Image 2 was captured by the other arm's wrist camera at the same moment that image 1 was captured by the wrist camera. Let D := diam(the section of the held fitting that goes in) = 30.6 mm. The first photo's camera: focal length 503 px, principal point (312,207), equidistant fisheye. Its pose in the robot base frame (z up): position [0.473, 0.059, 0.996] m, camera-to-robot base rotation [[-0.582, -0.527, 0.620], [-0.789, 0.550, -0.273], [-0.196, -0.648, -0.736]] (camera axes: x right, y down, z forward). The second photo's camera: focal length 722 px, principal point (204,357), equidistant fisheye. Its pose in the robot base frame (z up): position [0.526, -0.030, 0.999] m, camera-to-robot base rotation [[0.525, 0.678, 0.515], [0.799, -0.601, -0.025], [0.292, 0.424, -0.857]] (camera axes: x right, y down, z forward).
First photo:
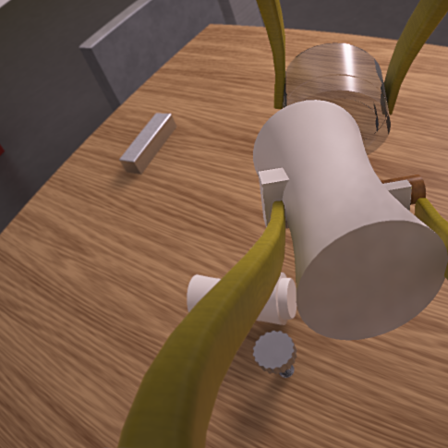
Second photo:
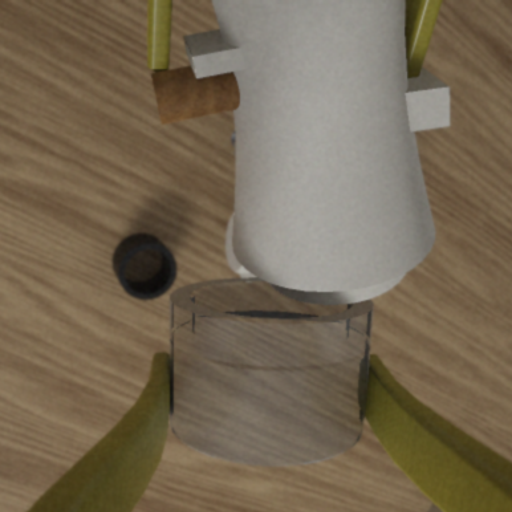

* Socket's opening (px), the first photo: (336,129)
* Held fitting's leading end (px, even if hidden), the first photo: (304,143)
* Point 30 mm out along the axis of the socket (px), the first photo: (341,195)
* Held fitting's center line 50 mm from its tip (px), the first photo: (344,224)
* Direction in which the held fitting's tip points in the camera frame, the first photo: [-0.24, -0.56, 0.79]
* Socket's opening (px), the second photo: (271,297)
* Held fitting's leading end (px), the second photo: (335,260)
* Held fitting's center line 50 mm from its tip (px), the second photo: (310,10)
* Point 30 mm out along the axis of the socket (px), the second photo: (276,145)
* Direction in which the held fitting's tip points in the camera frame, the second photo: [0.17, 0.75, 0.64]
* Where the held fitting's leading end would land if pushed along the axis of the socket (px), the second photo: (333,298)
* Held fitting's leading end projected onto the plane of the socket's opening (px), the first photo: (303,127)
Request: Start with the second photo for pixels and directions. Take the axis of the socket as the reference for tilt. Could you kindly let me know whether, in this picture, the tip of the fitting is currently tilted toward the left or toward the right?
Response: The tip is tilted toward the right.
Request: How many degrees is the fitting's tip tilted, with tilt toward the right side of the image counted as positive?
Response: 7°
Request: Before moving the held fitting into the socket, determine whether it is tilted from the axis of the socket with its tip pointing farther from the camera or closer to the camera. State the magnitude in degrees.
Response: Farther, 24°
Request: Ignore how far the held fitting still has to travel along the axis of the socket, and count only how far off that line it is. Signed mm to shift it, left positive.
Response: 12.3 mm
